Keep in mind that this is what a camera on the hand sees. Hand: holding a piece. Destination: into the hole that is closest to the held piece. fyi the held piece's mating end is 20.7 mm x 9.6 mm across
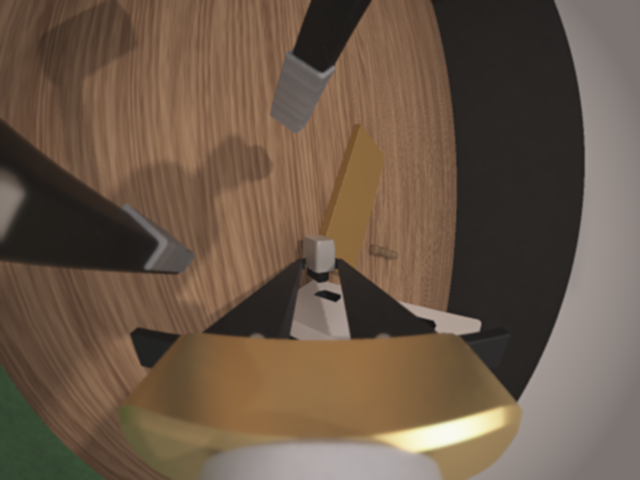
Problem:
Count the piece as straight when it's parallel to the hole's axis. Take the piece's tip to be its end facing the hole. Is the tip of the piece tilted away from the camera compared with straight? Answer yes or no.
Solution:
no

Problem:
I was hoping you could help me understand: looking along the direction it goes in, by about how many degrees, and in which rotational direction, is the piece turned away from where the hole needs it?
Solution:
24° clockwise

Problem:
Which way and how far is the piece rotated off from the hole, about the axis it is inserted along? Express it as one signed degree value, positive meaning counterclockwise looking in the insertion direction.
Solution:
-24°

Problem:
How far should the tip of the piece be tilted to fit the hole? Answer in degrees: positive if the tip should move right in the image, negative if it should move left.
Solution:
+7°

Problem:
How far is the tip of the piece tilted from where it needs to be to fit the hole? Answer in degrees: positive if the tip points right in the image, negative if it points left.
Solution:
-7°

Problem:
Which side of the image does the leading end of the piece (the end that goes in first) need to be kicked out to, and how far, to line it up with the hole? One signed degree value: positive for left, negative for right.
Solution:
-7°

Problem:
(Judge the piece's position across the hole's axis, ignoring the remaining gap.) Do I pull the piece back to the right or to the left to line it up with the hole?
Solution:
right

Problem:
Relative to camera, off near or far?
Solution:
Far

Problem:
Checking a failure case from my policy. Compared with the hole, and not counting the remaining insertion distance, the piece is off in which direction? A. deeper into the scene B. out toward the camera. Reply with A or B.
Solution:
A
